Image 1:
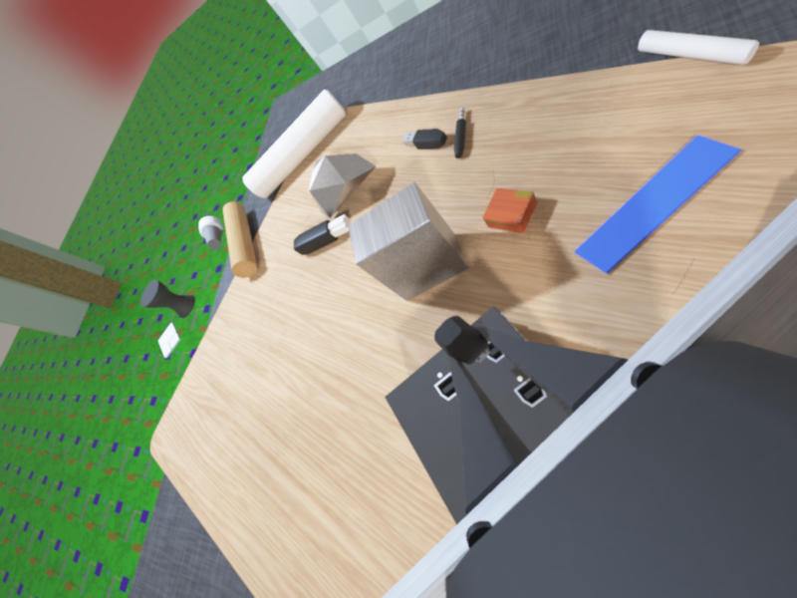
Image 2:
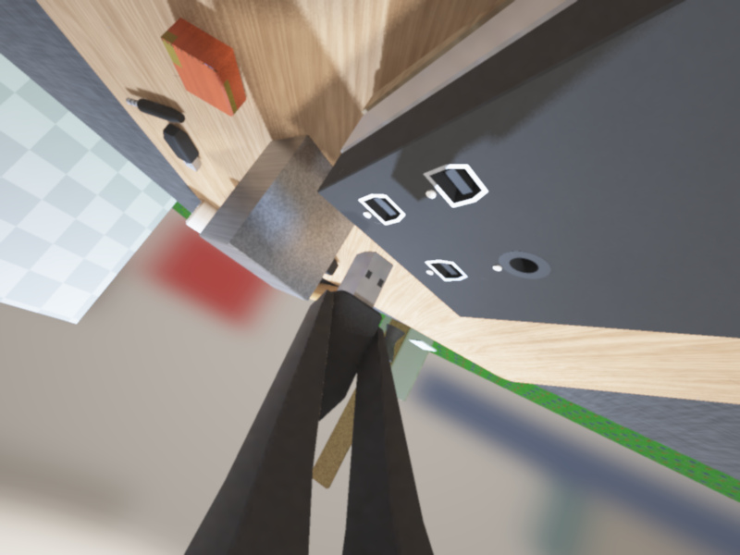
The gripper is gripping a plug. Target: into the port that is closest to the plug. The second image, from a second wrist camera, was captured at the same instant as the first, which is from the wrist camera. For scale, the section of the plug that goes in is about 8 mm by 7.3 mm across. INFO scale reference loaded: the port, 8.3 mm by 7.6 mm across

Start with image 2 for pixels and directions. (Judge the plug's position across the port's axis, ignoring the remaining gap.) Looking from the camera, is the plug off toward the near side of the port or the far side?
Far side

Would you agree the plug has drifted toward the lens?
No

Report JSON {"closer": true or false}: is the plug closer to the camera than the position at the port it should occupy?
{"closer": false}

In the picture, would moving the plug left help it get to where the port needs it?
Yes

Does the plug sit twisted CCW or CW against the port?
It sits twisted 7.1° CCW.

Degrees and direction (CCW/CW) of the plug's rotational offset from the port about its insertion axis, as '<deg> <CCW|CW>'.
7.1 CCW

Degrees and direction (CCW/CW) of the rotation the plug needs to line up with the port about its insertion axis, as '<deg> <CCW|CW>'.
7.1 CW
